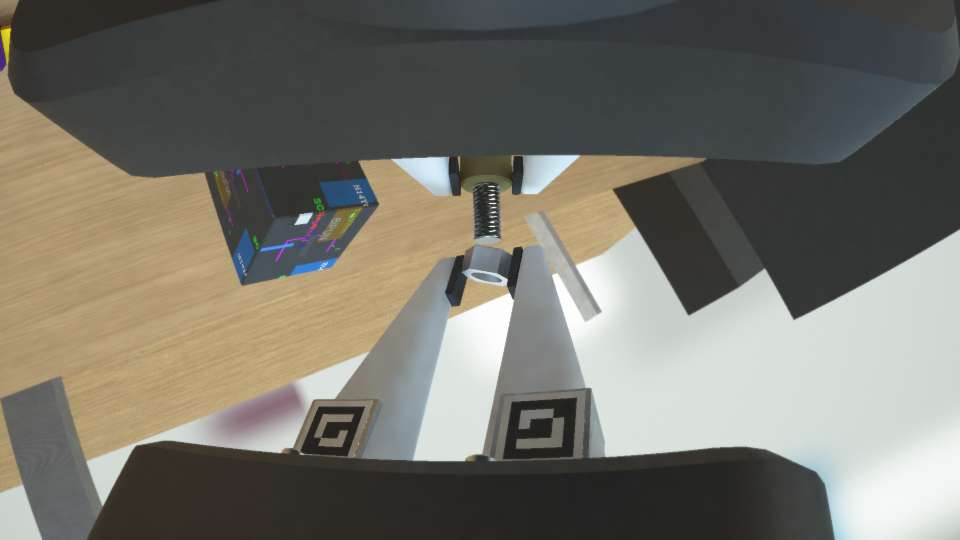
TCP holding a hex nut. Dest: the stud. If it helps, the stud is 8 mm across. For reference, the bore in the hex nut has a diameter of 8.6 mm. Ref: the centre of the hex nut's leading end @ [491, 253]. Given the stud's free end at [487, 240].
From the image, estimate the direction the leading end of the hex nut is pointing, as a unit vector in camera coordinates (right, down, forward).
[0.22, -0.94, 0.25]

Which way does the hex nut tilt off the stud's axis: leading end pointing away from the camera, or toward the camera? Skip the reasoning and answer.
away

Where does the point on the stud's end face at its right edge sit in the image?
[501, 240]

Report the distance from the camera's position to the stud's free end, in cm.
14.5 cm

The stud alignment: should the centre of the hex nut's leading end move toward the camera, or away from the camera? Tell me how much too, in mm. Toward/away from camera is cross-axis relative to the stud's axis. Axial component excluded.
1.0 mm away

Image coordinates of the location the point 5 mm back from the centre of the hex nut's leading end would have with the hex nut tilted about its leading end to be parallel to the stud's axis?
[492, 271]

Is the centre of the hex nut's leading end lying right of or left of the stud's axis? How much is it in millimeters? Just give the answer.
1.0 mm right

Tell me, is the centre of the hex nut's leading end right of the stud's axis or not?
yes

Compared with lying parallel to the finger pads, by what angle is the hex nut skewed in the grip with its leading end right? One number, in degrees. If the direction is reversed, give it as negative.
14

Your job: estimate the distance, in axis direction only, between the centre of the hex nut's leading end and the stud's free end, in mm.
4.0

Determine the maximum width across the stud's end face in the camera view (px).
28

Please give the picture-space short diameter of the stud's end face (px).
7

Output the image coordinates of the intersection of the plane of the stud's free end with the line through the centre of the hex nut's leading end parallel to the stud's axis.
[491, 239]

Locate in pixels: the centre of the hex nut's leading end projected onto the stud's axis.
[488, 254]

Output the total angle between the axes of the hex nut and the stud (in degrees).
14
